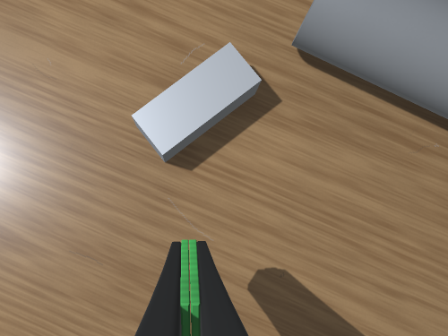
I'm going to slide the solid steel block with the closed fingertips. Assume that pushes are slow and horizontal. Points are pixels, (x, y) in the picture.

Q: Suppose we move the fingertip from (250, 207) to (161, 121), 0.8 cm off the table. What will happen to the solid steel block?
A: It slides, and turns clockwise by about 35° (seen from above).
